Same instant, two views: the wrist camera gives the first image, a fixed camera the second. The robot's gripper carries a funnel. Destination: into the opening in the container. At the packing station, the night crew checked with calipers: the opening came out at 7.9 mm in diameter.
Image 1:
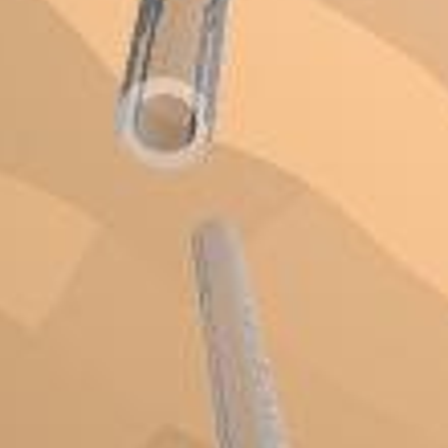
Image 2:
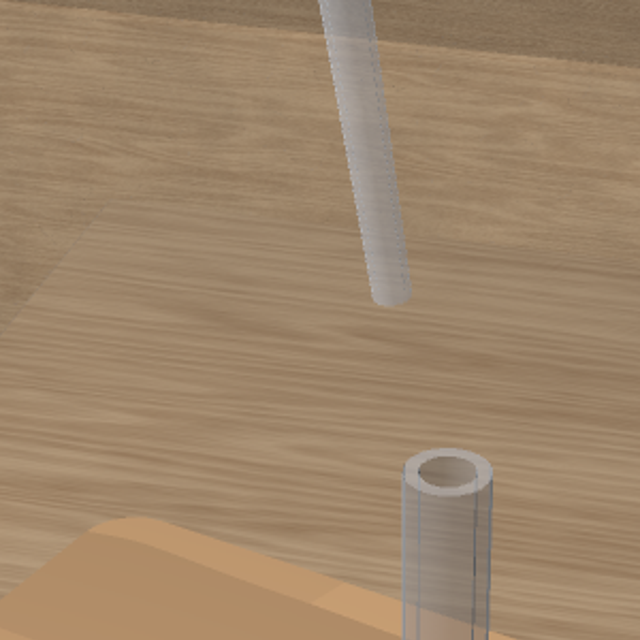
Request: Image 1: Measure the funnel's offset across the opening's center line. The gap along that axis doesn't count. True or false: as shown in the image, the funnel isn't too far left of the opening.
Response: True
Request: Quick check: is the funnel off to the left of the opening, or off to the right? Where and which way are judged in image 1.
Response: It's off to the right.
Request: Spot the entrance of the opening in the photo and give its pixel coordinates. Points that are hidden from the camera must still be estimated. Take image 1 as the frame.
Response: x=164, y=123
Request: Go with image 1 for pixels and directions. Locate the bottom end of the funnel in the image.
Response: x=214, y=238
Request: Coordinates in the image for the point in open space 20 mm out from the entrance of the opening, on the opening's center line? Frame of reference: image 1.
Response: x=152, y=202
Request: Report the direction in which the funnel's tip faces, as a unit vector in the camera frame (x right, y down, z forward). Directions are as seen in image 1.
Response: [-0.11, -0.63, 0.77]
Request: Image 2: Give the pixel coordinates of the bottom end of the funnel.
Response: x=392, y=296
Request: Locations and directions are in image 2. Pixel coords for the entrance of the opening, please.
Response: x=447, y=471
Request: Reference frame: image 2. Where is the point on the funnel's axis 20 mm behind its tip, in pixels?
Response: x=369, y=154
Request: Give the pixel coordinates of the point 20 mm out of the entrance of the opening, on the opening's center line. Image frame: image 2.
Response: x=449, y=341
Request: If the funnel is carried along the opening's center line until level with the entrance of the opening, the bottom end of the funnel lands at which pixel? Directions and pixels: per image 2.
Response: x=392, y=472
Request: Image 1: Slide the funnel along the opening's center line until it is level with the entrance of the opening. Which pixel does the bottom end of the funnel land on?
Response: x=224, y=129
